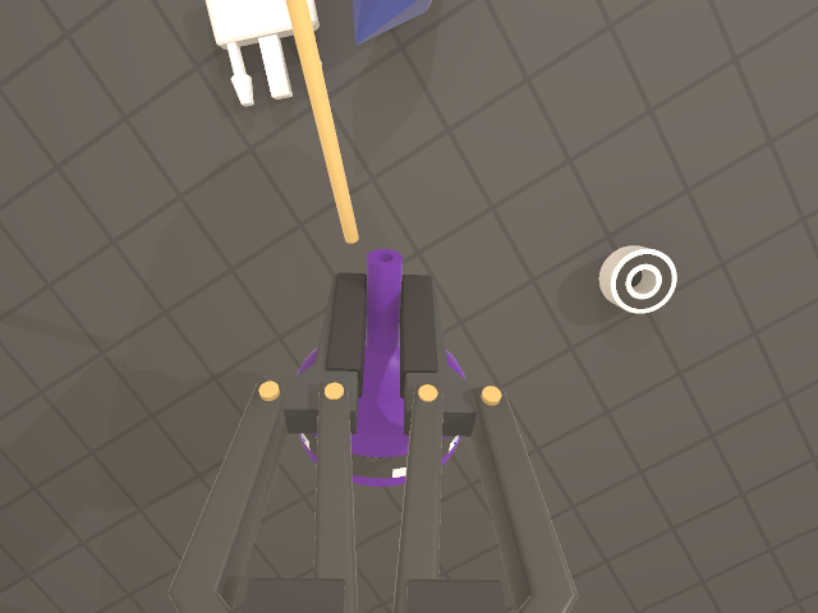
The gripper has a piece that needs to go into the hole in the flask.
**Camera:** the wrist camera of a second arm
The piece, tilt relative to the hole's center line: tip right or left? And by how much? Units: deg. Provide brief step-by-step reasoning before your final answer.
Tip at (351, 238)
50 mm back along its center line: (312, 72)
If it were straight, that would be at (348, 48)
The difference has a component of 32.4 px left
At about 4.45 px/mm, that's 32.4 / 4.45 = 7.3 mm
Its rear end leans asin(7.3 / 50) = 8° that way, so its tip points right
Answer: right, 8°
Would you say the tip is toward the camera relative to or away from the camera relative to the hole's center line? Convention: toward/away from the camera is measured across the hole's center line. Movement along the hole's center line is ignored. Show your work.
Tip at (351, 238), hole at (384, 257)
Gap along the axis ≈ 0.8 mm
Pushed straight in, it lands at (351, 241)
Its miss has a component of 16.0 px away from the camera
Scale that way ≈ 1.63 px/mm
Offset = 16.0 / 1.63 = 9.8 mm
Answer: away
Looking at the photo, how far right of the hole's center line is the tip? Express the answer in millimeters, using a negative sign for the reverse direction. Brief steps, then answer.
Tip at (351, 238), hole at (384, 257)
Gap along the axis ≈ 0.8 mm
Pushed straight in, it lands at (351, 241)
Its miss has a component of 32.8 px left
Scale that way ≈ 3.49 px/mm
Offset = 32.8 / 3.49 = 9.4 mm
Answer: -9.4
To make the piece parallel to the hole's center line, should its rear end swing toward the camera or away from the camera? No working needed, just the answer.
away
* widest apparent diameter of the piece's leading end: 14 px
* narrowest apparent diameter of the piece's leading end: 10 px
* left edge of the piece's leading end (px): (345, 239)
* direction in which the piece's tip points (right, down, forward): [0.09, 0.60, 0.80]
